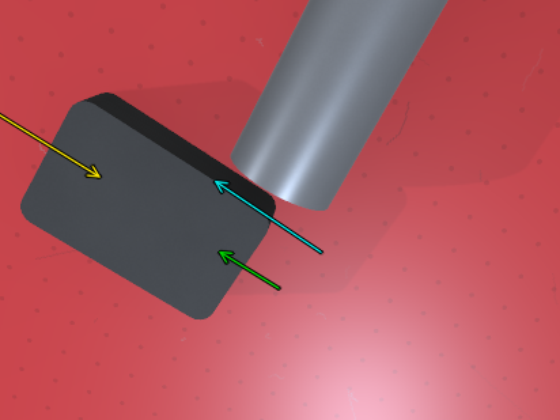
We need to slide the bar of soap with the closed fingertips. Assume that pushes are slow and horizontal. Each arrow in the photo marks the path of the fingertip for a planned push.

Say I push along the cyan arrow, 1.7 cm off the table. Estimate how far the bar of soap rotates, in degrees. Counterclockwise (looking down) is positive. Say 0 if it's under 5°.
21
